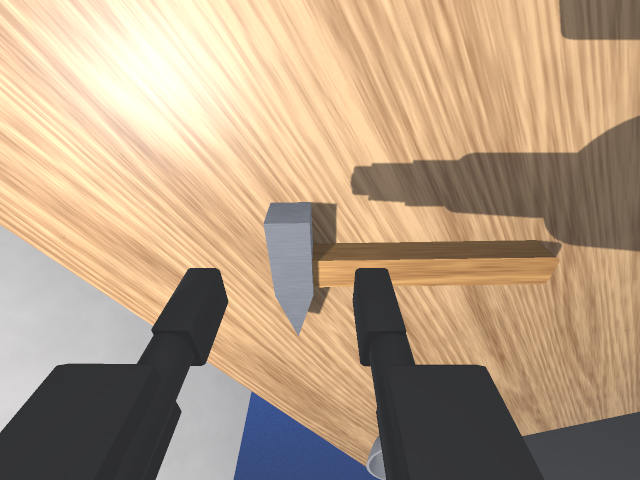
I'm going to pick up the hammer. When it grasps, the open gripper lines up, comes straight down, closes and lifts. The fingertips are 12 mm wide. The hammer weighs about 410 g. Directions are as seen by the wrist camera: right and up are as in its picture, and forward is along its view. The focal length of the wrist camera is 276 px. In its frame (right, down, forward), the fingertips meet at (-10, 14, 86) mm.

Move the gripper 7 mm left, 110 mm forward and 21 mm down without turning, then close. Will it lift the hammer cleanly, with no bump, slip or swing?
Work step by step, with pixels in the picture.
Open fingertips: (268, 290) and (324, 290)
Their height above the table: 11 mm
Way in: clear.
The fingers overlap it by 14 mm from their tips.
Width at the pads: 22 mm
Once gripped, the pads press on it about 15° from head-on.
Weight: about 410 g
Center of mass: (306, 264), 26 mm horizontally from the middle of where it's gripped
The pads can hold that.
Answer: Yes
